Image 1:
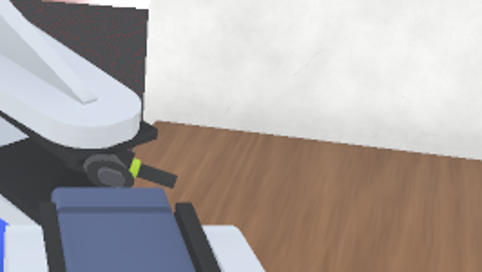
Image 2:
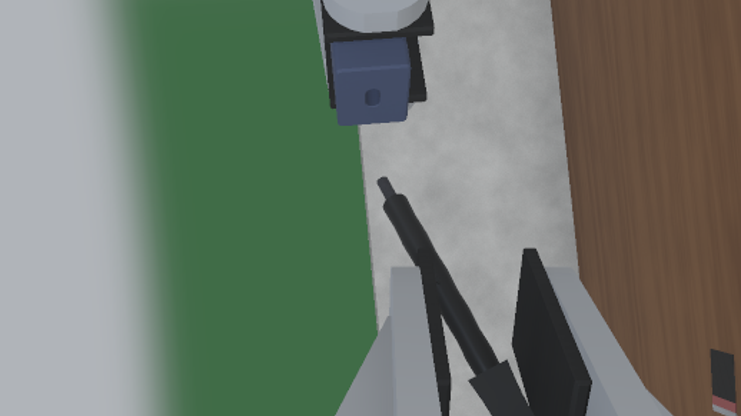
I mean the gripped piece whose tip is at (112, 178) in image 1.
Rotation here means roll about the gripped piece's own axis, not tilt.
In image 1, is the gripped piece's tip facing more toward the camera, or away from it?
Toward

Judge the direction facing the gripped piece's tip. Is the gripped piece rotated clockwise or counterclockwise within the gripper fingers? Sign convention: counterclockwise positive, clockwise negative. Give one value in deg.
-15.6

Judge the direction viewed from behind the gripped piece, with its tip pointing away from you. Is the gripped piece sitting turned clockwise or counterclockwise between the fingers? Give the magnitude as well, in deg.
Counterclockwise, 15.6°
